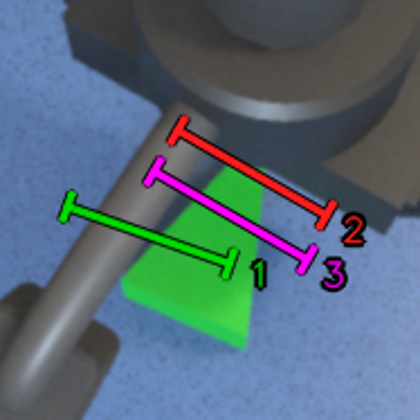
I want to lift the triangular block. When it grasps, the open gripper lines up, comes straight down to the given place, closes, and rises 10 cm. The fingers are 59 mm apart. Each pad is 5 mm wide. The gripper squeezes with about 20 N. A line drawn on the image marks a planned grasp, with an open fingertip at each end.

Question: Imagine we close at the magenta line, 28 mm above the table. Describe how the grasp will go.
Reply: It's held firmly, and lifts cleanly.
